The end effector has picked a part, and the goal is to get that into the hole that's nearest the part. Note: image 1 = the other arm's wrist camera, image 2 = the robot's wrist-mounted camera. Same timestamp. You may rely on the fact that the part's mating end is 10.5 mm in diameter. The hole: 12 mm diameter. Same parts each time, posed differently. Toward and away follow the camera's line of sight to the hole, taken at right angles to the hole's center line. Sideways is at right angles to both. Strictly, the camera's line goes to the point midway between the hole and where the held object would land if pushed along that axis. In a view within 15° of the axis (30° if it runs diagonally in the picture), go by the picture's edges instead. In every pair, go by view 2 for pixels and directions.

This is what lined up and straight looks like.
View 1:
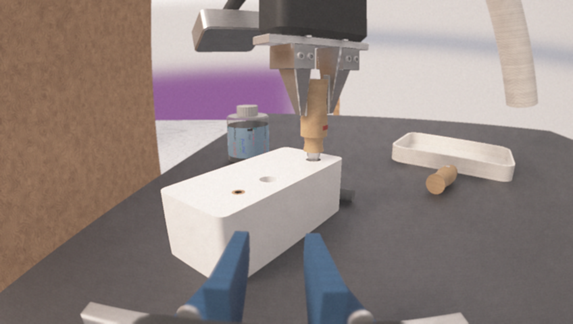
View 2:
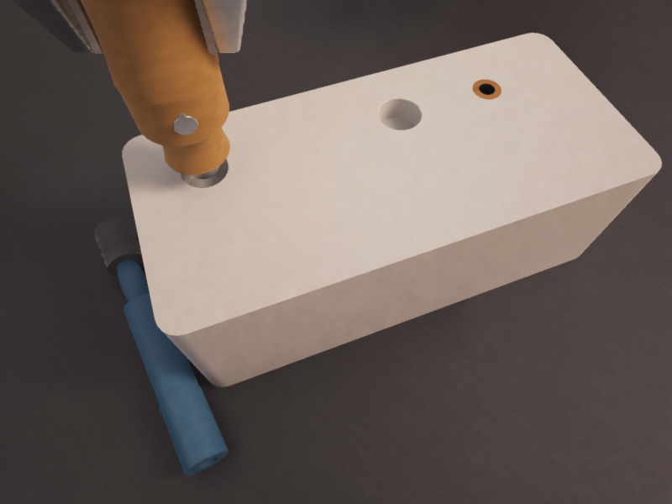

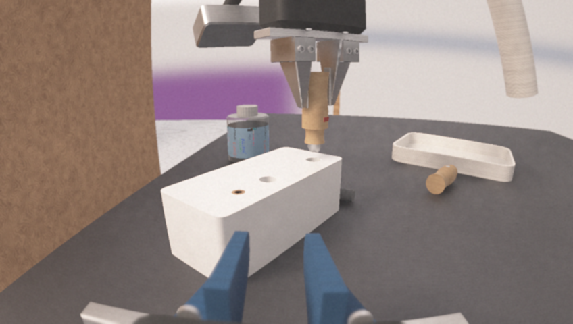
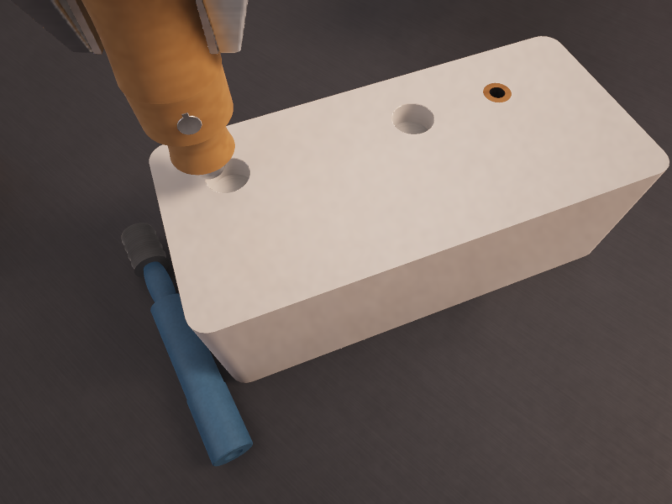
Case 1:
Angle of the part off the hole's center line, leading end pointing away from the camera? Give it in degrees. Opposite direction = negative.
0
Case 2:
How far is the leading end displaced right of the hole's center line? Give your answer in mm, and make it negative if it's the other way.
-3.7
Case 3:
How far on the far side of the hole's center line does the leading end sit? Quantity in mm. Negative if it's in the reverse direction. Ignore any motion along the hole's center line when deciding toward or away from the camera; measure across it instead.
-1.2
